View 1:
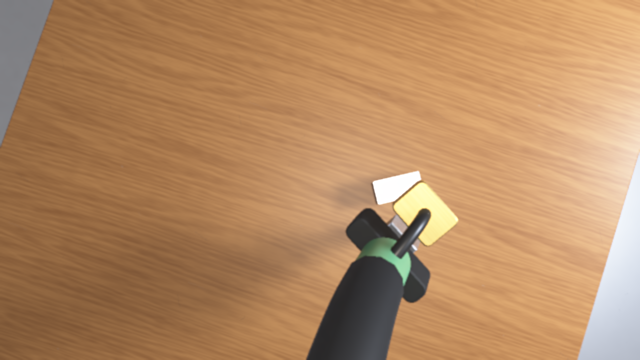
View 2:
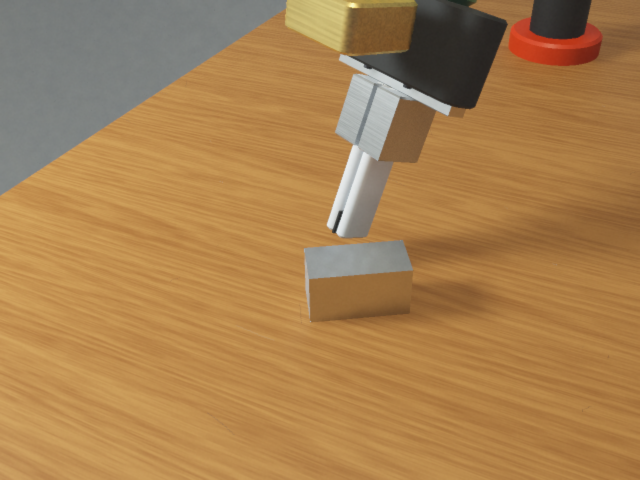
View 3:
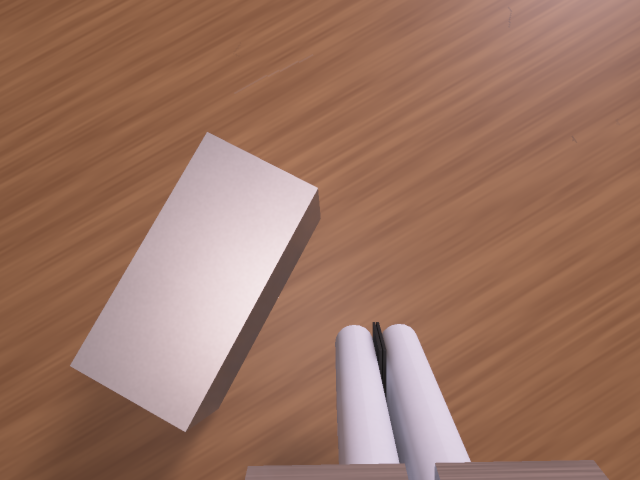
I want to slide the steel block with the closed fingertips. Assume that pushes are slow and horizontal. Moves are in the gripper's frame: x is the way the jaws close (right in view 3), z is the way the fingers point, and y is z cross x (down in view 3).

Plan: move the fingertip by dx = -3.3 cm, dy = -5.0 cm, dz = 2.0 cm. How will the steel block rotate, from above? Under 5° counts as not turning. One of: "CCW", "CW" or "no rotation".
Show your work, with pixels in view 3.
The push goes from (375, 370) to (231, 145).
In view 3, it goes mostly up.
The center of mass is at (213, 281).
The push's line passes right of the center of mass.
Pushing up, right of the center of mass, turns it counterclockwise.
Answer: CCW
